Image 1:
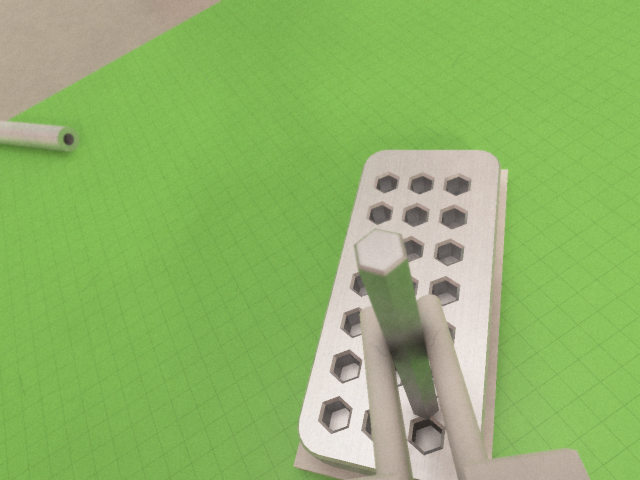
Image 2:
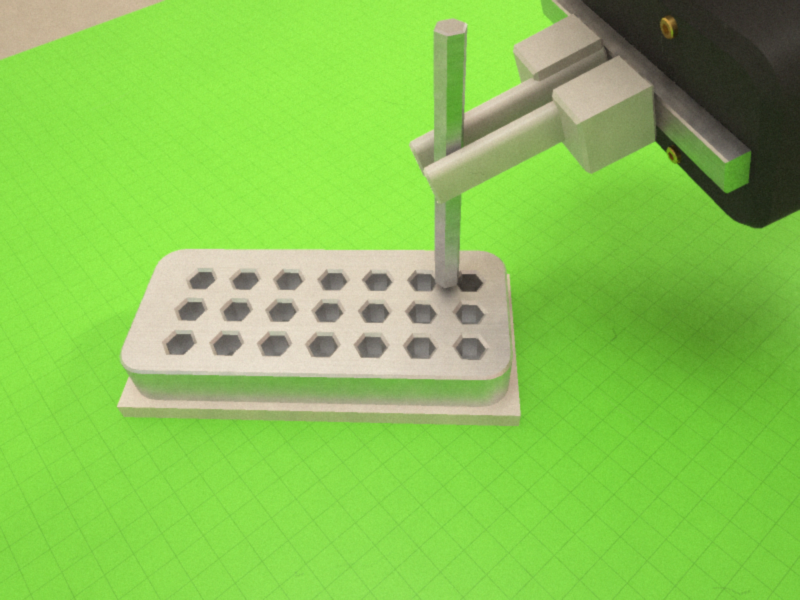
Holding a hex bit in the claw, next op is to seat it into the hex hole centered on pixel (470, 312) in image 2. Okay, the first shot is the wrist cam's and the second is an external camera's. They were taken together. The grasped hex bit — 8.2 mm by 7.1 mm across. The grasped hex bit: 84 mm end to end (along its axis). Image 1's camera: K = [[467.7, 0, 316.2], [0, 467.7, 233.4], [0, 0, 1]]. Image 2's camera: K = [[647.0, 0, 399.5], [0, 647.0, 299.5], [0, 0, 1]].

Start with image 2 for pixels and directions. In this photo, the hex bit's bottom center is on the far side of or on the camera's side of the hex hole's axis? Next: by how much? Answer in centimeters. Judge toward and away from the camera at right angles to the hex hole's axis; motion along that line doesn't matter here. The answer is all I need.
far side, 1.19 cm
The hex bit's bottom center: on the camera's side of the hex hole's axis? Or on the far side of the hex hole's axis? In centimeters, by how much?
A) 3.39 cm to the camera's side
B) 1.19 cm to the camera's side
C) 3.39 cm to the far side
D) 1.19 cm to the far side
D
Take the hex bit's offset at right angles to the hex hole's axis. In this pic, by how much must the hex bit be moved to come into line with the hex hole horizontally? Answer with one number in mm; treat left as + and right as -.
-7.7 mm
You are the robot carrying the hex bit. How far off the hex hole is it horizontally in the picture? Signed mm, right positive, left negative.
-7.7 mm
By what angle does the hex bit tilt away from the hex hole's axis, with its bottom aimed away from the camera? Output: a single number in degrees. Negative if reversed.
0
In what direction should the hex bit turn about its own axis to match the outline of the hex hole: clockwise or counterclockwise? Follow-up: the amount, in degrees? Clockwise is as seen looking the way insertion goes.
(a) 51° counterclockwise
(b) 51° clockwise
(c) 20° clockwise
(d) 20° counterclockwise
c
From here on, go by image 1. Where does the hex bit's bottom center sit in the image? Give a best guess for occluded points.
(424, 405)
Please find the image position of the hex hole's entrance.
(379, 424)
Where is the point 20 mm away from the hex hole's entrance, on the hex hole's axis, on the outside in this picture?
(367, 406)
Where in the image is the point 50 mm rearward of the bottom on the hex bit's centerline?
(405, 339)
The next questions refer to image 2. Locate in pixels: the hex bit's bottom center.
(446, 280)
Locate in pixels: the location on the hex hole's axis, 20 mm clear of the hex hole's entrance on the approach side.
(472, 267)
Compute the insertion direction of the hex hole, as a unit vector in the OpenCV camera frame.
[0.04, 0.66, 0.75]
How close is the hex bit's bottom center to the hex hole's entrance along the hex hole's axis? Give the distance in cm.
0.15 cm
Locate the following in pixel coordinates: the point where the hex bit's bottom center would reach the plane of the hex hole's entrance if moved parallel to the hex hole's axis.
(446, 283)
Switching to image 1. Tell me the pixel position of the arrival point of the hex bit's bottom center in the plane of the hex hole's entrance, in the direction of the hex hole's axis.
(425, 406)
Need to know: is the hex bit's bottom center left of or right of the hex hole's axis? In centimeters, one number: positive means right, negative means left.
1.36
